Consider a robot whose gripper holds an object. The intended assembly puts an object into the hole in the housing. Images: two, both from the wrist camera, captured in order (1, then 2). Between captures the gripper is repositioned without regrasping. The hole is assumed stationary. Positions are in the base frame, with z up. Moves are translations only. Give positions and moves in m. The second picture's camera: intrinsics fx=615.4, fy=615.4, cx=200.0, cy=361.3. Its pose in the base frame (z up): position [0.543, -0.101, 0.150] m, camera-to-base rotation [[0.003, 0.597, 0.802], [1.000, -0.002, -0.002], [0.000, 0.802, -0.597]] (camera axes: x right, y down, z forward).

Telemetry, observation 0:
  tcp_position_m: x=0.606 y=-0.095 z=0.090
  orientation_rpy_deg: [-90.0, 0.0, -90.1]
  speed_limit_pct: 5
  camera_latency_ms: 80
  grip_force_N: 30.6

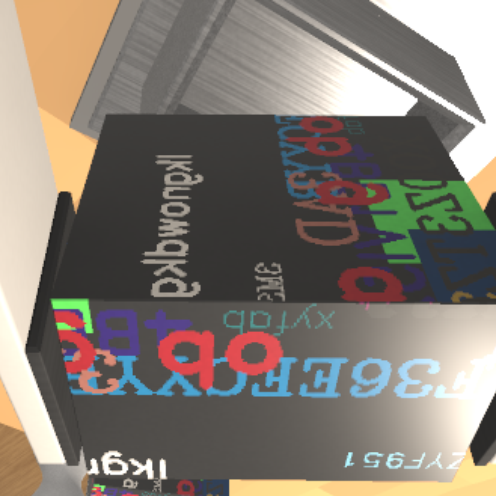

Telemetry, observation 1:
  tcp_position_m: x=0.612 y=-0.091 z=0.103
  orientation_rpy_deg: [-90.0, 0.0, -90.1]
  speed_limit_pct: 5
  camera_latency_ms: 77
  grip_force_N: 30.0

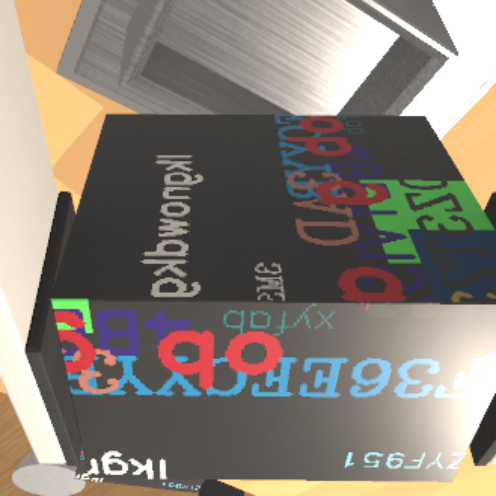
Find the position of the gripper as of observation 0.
x=0.606 y=-0.095 z=0.090
